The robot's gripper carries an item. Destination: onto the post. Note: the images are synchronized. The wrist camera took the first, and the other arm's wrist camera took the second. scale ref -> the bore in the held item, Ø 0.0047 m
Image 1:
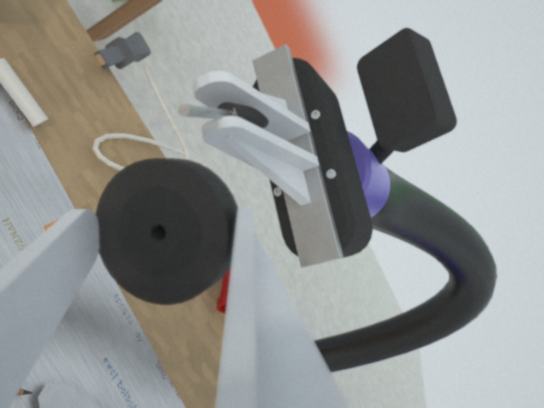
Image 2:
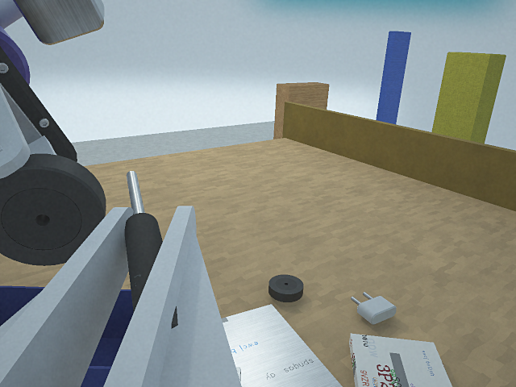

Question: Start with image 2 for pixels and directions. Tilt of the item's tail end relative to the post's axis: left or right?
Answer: right

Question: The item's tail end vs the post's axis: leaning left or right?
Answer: right

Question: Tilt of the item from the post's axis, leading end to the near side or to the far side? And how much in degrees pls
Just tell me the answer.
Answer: far side, 1°

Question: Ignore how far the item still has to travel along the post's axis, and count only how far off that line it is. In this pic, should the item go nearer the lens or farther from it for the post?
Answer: Nearer

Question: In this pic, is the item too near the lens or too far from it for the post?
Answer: Too far
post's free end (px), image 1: [183, 110]
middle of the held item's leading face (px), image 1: [178, 226]
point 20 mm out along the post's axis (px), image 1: [147, 105]
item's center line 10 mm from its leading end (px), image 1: [161, 231]
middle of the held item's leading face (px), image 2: [42, 220]
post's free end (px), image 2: [131, 175]
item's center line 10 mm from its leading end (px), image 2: [47, 206]
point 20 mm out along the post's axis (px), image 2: [127, 155]
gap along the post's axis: 1 mm
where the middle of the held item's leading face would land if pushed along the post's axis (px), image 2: [42, 222]
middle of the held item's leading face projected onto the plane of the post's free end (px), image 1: [180, 225]
